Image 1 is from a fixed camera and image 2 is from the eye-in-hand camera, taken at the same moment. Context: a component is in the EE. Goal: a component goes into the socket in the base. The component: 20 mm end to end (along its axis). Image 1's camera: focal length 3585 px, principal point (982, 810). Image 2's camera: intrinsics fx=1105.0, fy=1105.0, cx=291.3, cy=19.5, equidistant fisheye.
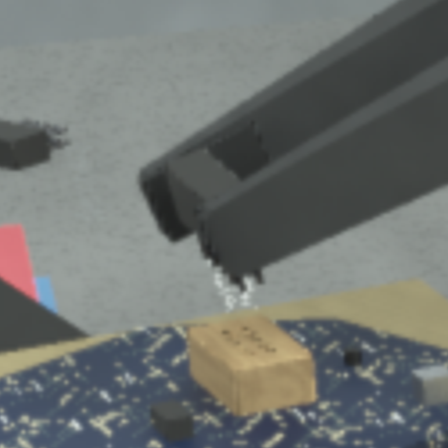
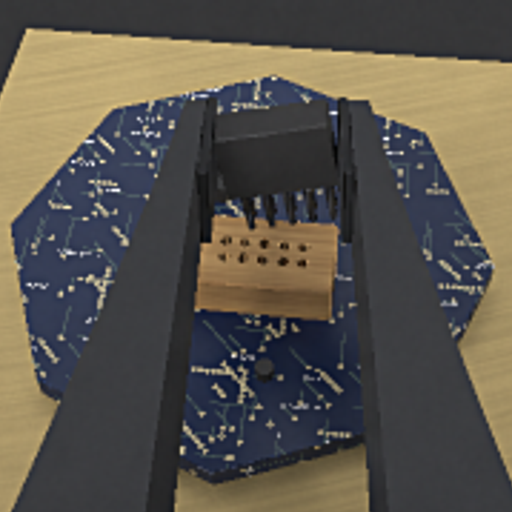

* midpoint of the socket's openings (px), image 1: (248, 340)
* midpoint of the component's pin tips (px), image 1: (233, 270)
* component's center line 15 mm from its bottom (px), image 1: (213, 200)
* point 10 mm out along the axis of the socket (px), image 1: (242, 288)
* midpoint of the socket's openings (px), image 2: (263, 252)
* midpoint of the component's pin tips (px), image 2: (293, 216)
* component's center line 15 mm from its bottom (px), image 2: (276, 145)
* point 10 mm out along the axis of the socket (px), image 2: (262, 217)
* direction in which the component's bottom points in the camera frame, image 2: [0.19, 0.86, 0.47]
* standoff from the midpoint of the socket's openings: 0.0118 m
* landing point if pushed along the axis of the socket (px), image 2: (293, 256)
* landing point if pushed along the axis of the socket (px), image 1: (240, 332)

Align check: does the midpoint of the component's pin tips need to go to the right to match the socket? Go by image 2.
no

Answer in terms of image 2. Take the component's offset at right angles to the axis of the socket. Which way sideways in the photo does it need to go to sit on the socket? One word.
left

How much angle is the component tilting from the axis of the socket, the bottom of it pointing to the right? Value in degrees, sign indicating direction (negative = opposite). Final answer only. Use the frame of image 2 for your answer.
+10.4

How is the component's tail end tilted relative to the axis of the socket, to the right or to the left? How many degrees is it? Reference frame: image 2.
10.4° left

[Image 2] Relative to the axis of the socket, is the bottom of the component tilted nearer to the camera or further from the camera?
nearer

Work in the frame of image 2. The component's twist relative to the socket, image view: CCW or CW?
CCW

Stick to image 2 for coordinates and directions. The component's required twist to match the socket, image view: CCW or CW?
CW

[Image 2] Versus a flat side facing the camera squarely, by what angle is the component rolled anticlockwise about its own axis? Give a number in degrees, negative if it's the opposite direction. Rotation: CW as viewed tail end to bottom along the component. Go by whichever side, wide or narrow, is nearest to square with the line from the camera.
-9.6

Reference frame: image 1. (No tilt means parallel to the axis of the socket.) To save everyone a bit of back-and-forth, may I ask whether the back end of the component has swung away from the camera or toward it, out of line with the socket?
Toward

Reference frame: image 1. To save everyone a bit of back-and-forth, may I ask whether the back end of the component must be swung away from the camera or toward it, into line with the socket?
Away
